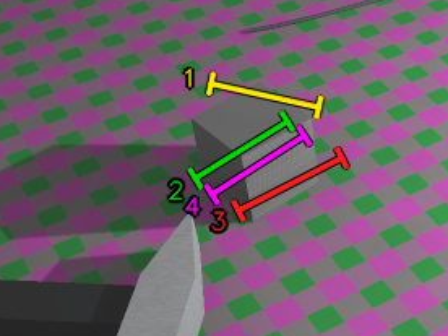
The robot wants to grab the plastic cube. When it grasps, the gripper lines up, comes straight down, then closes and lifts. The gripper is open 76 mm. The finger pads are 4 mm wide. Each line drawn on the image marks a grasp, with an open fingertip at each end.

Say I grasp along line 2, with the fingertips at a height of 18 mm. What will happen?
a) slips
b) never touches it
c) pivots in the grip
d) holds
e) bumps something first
d
